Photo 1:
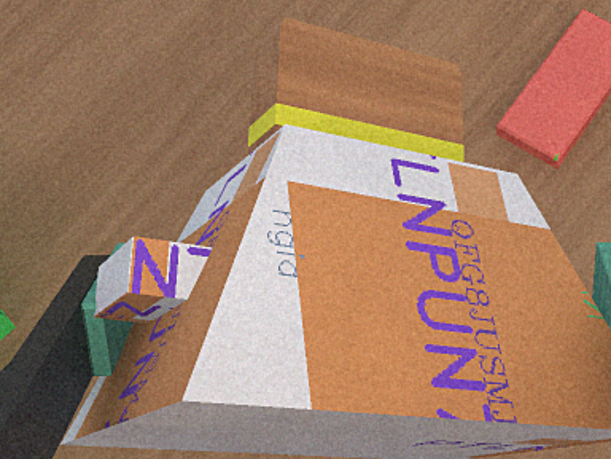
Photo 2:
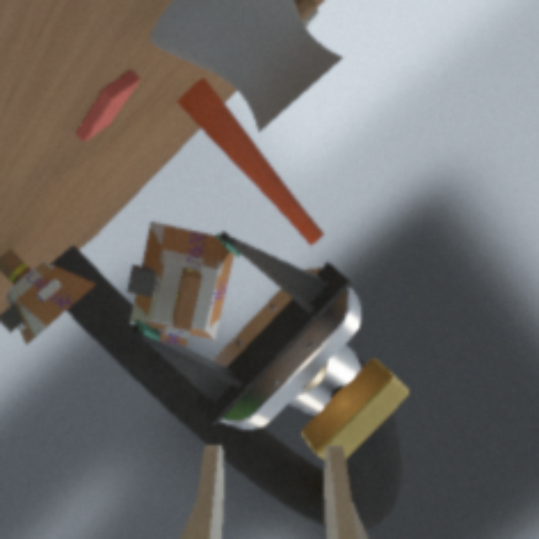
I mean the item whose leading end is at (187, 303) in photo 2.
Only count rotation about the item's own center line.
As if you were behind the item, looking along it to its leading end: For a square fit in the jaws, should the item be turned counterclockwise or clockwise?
counterclockwise

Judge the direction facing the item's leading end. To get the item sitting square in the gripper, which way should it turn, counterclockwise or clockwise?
clockwise

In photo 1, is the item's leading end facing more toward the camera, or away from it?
away
